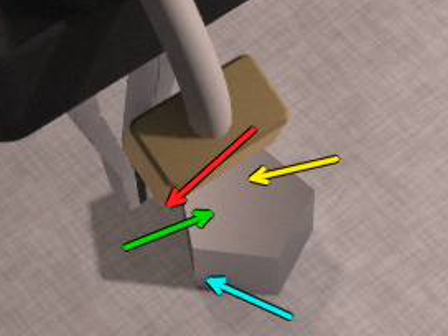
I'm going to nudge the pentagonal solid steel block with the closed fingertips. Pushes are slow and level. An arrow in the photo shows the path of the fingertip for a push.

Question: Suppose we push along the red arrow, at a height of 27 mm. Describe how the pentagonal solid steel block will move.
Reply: It slides, and turns counterclockwise by about 15° (seen from above).
